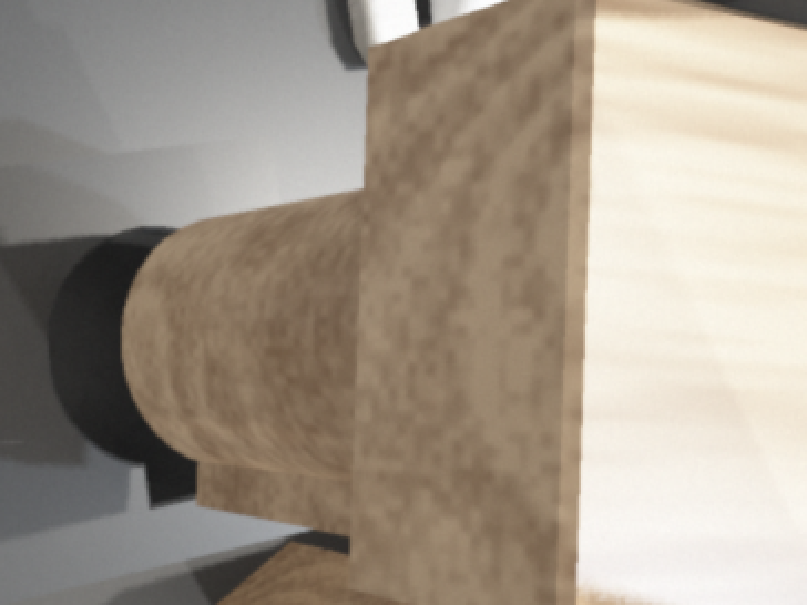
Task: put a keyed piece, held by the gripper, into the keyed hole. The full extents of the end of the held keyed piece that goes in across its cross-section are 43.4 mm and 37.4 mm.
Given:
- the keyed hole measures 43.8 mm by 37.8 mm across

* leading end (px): (230, 341)
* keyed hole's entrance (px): (158, 347)
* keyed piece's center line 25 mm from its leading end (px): (346, 337)
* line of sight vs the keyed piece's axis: 36°
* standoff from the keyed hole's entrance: 15.1 mm
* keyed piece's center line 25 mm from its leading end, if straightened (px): (337, 338)
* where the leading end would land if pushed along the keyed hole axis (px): (178, 342)

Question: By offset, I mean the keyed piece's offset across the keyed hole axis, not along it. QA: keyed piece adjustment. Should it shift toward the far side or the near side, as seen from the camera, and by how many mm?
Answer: Near side, 3.8 mm

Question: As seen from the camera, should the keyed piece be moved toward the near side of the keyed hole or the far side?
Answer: near

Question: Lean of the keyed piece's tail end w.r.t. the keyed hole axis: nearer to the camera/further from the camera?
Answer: further

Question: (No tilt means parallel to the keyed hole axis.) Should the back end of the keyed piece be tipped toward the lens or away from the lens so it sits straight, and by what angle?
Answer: Toward the lens, 3°

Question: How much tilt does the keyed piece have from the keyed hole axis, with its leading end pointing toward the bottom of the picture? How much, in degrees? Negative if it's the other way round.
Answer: 0

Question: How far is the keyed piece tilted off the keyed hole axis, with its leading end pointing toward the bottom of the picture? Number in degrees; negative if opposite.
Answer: 0

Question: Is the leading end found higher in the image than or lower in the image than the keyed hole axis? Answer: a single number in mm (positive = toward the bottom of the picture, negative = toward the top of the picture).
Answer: -0.7

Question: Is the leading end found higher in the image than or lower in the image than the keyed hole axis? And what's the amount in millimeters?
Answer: 0.7 mm higher

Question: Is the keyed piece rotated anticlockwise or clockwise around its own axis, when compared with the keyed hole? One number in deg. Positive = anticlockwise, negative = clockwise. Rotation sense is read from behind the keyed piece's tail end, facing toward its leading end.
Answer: -12
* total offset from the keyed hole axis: 3.8 mm
